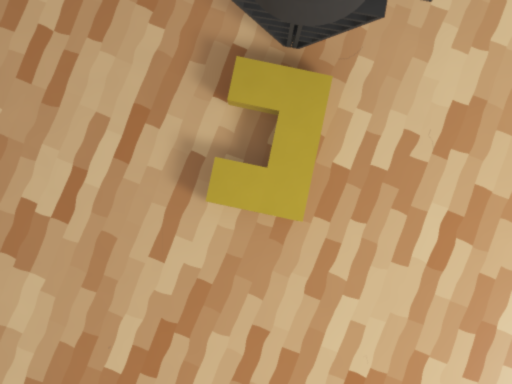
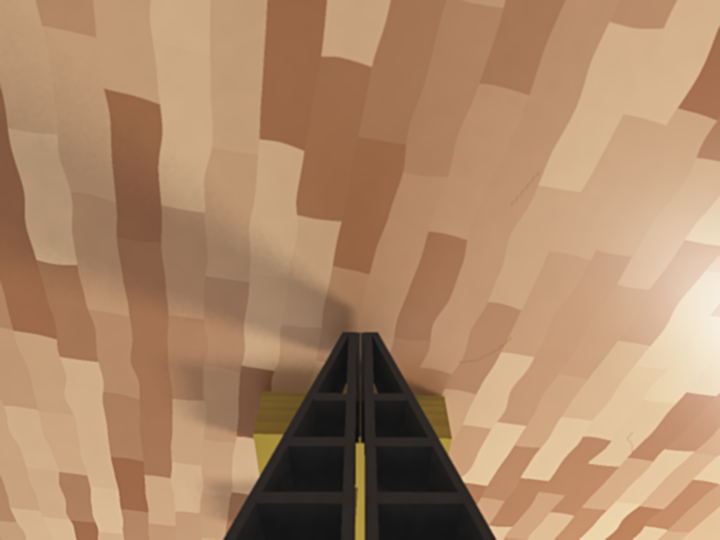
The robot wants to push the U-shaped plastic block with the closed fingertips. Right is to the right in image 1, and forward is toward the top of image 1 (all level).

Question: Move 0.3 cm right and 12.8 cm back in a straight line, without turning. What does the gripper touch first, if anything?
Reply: The U-shaped plastic block
